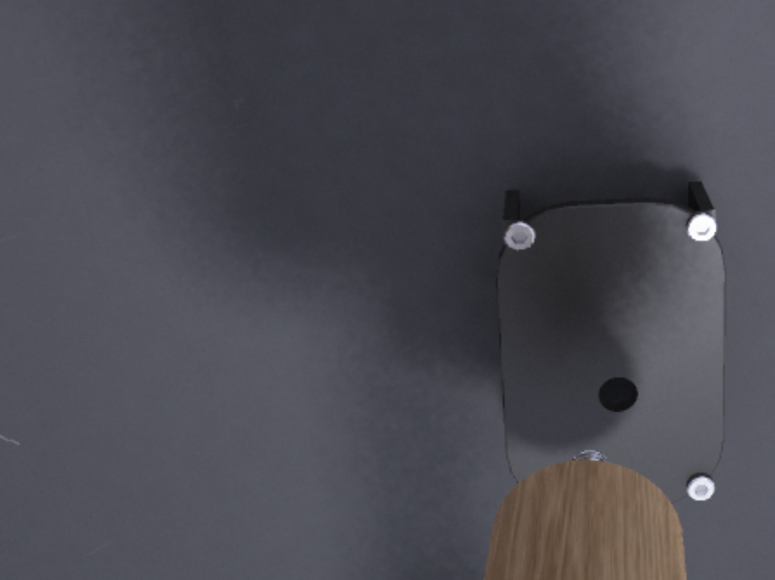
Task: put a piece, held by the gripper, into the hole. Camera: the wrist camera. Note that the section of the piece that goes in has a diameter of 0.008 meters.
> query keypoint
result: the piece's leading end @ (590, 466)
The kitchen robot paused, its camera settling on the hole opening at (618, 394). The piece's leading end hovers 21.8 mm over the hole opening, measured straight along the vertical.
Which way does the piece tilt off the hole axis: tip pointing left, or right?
Right

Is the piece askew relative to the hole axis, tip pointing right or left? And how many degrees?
Right, 4 degrees

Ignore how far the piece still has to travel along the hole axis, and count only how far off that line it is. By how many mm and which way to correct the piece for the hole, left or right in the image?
7 mm right

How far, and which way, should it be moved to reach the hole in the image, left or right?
7 mm right

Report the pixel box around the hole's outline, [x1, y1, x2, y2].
[598, 377, 637, 411]

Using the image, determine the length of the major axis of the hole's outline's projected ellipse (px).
40 px

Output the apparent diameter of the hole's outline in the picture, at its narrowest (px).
34 px

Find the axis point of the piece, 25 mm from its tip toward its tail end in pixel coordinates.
(586, 567)

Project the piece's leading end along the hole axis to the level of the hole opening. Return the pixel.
(585, 398)

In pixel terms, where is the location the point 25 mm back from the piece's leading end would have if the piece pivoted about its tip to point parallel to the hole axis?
(597, 567)
